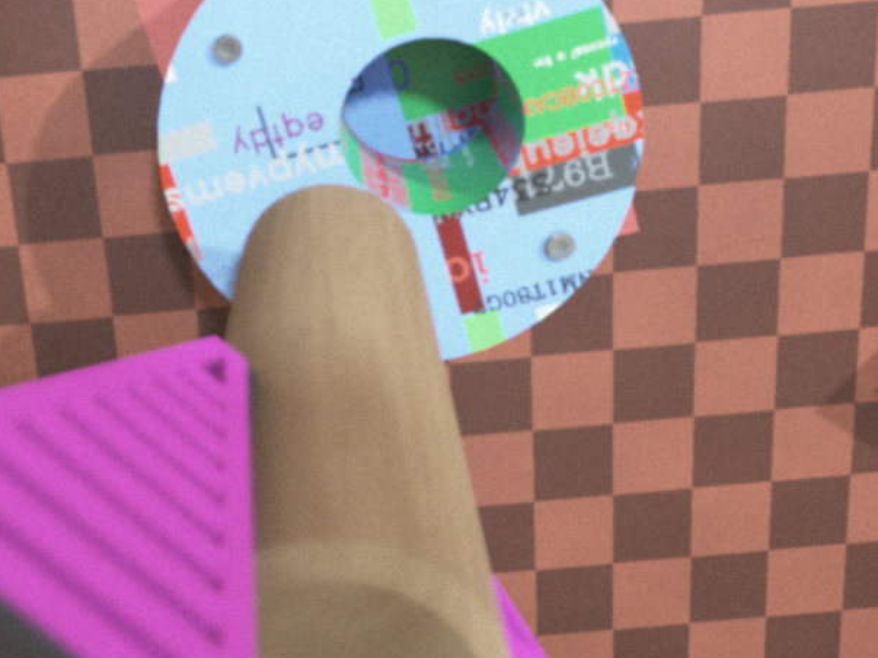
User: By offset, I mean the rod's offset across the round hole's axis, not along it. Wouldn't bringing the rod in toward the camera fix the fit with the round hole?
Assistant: Yes
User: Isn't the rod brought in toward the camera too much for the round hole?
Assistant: No
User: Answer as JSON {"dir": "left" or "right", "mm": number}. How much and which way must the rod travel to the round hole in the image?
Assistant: {"dir": "right", "mm": 19.9}
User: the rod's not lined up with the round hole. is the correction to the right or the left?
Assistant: to the right
